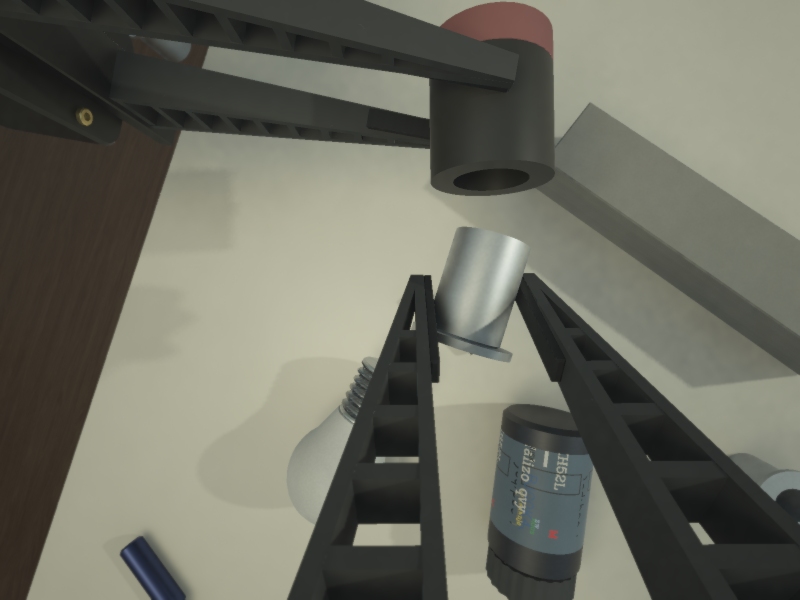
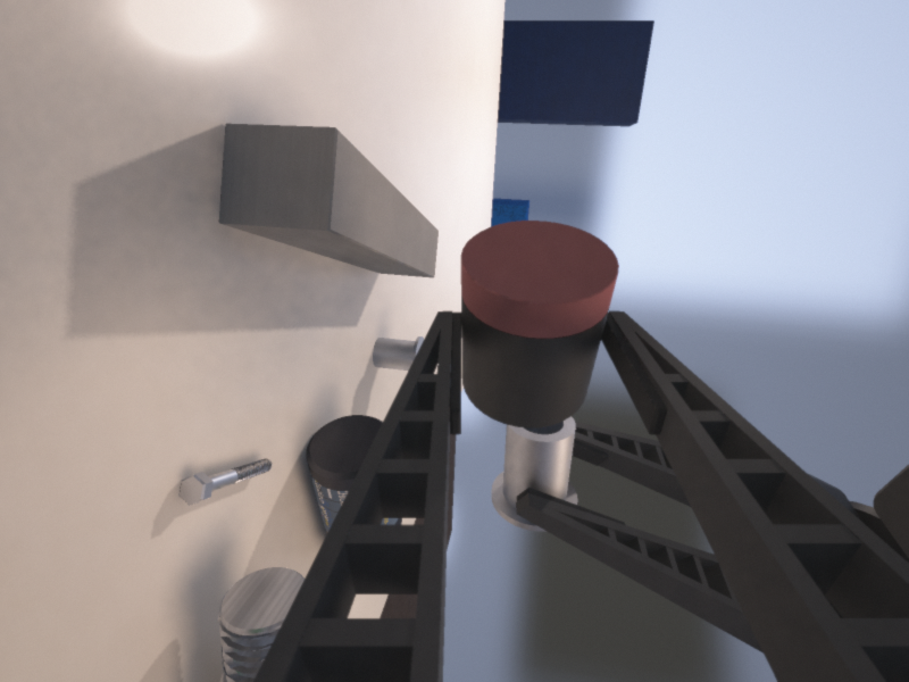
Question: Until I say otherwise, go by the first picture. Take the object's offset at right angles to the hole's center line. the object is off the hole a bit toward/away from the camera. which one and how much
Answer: toward, 6.2 mm
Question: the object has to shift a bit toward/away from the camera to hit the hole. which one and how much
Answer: away, 6.2 mm
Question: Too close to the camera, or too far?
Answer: Too close.
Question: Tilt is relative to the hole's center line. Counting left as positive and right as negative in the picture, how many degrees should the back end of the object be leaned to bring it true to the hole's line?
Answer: -18°
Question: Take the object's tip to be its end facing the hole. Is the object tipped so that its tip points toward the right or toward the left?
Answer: Its tip points toward the right.
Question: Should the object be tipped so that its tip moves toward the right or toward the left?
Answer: Its tip should move toward the left.
